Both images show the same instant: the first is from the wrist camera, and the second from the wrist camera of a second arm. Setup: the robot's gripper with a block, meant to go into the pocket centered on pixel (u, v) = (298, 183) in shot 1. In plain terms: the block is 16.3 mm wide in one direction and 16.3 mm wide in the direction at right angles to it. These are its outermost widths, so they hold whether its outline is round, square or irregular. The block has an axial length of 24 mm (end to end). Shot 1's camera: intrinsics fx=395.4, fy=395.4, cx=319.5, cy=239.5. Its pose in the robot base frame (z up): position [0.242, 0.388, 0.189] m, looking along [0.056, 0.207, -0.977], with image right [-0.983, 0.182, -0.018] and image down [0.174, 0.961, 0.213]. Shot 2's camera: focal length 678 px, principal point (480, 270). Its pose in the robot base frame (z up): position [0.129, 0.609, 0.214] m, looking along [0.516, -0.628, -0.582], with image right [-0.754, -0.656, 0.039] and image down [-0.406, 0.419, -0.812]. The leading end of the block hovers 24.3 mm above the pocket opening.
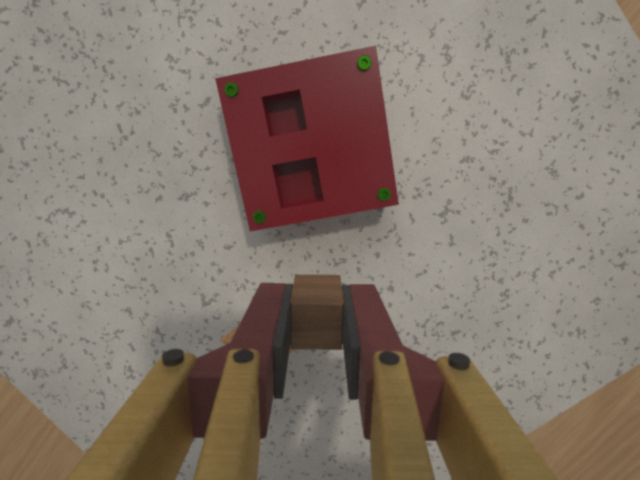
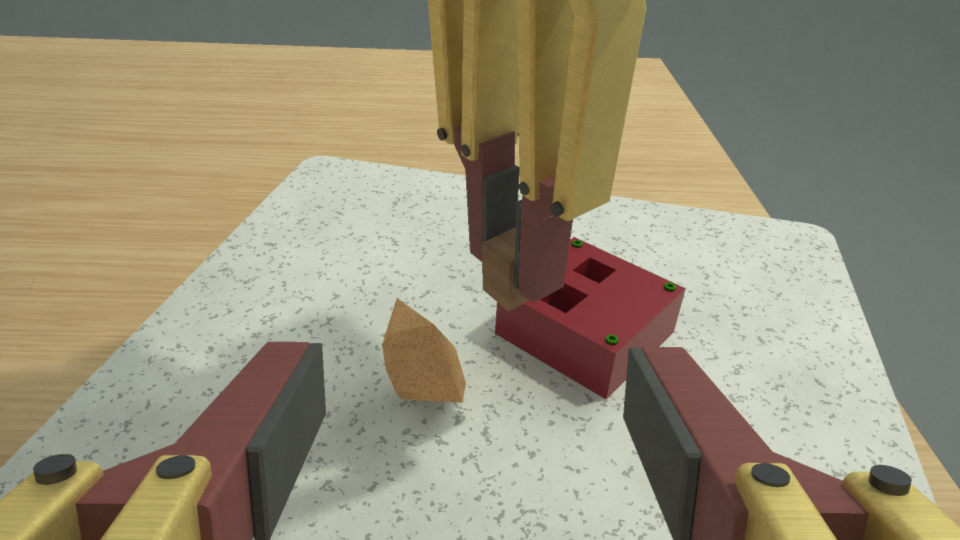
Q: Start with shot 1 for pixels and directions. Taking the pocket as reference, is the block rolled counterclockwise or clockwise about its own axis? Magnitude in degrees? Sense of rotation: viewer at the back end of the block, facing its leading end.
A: Clockwise, 11°

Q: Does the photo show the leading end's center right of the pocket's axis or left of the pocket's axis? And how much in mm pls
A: Right, 8.4 mm

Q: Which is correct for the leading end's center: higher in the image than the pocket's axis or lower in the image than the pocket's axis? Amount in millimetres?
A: Lower, 38.9 mm

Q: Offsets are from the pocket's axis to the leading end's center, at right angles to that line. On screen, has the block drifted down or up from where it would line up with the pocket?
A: Down

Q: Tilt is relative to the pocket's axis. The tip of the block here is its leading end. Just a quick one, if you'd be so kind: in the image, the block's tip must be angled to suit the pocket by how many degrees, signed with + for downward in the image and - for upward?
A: +4°

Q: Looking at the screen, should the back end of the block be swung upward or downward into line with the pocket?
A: upward
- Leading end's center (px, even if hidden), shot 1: (317, 294)
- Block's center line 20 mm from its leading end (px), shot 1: (316, 321)
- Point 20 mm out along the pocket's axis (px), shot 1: (294, 187)
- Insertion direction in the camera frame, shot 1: [0.02, -0.21, 0.98]
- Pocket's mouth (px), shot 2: (560, 295)
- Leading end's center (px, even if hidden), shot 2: (511, 292)
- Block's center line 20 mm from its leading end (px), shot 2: (512, 252)
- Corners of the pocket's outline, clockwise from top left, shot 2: (532, 296), (556, 278), (588, 295), (565, 313)
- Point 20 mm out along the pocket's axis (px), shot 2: (565, 259)
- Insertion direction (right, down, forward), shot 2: [-0.04, 0.81, 0.58]
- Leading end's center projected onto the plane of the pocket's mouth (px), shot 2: (507, 339)
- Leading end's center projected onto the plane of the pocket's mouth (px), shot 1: (318, 274)
